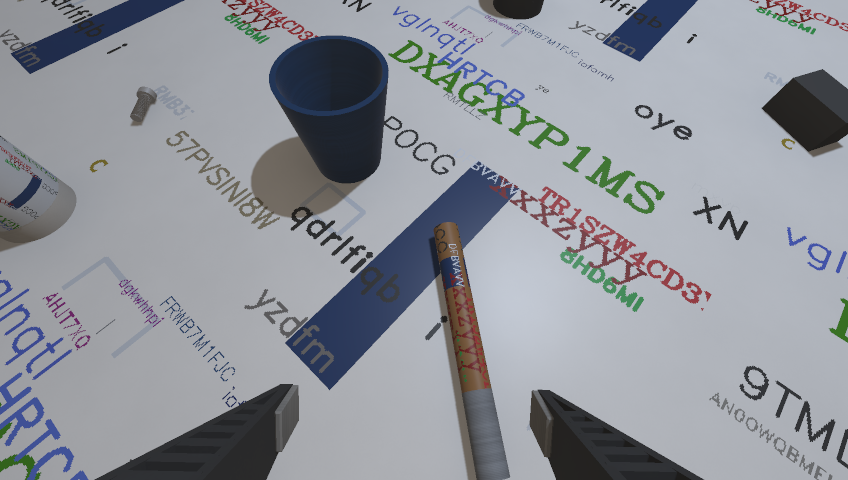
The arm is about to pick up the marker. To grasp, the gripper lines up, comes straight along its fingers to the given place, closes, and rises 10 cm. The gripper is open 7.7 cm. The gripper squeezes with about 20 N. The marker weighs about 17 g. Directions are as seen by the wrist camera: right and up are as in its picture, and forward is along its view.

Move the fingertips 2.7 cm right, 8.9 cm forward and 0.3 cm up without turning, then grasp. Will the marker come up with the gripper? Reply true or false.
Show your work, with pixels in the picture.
Open fingertips: (397, 329) and (533, 332)
Their height above the table: 0.9 cm
Way in: clear.
The fingers overlap it by 1.3 cm from their tips.
Width at the pads: 1.6 cm
Once gripped, the pads press on it about 10° from head-on.
Weight: about 17 g
Center of mass: (466, 335)
The pads can hold that.
Answer: true
